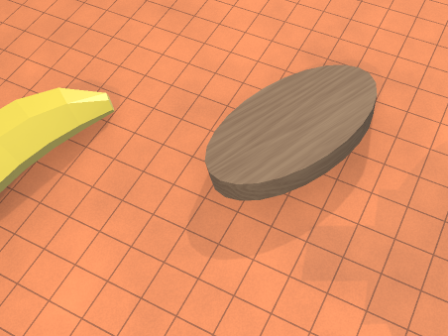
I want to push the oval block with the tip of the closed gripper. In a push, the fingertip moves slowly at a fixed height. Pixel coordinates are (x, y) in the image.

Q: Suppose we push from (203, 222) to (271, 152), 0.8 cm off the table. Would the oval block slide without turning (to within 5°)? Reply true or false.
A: true
